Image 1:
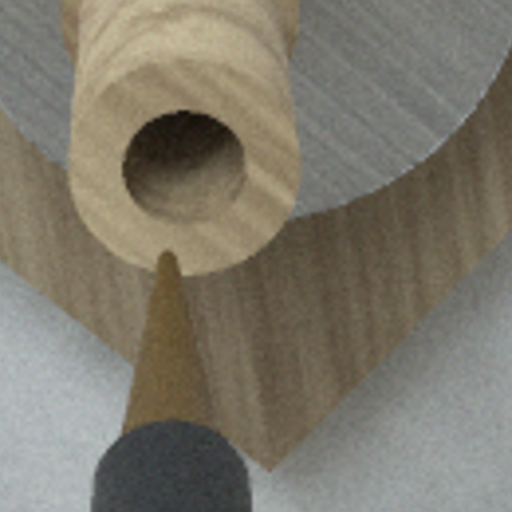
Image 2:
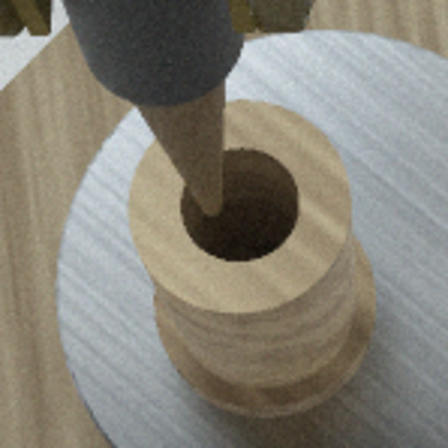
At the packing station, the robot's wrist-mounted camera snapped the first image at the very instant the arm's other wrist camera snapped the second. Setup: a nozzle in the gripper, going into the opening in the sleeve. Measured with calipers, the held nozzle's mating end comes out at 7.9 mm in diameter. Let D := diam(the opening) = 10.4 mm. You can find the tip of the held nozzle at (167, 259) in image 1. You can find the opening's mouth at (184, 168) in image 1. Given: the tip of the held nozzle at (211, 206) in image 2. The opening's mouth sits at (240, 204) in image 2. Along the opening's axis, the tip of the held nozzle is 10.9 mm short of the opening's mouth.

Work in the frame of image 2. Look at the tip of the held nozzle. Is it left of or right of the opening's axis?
left
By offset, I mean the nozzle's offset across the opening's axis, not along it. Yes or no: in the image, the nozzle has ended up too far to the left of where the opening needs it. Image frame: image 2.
Yes
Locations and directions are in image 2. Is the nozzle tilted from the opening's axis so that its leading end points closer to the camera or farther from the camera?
closer
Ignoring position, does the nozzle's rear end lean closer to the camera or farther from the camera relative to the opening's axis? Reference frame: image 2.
farther
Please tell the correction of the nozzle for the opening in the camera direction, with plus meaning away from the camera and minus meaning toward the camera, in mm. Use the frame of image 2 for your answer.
+2.6 mm
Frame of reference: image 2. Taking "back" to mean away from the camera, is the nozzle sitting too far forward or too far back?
too far forward
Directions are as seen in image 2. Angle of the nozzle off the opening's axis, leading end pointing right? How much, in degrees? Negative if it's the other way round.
-1
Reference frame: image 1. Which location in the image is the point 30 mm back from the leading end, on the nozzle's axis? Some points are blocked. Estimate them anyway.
(170, 437)
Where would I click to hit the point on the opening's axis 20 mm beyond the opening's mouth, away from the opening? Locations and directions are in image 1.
(187, 274)
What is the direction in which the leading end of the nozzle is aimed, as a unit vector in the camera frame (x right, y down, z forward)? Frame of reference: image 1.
[0.01, -0.25, 0.97]
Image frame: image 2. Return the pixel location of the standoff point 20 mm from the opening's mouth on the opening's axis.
(222, 136)
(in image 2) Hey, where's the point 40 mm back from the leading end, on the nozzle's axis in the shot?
(158, 15)
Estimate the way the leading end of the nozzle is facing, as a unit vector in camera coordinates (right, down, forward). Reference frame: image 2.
[-0.08, 0.33, 0.94]
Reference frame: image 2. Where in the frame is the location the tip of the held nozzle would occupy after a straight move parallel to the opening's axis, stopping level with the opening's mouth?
(222, 239)
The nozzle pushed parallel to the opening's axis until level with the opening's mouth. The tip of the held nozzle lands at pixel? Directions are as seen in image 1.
(166, 203)
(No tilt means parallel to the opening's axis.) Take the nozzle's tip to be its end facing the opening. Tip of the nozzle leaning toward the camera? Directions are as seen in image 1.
No
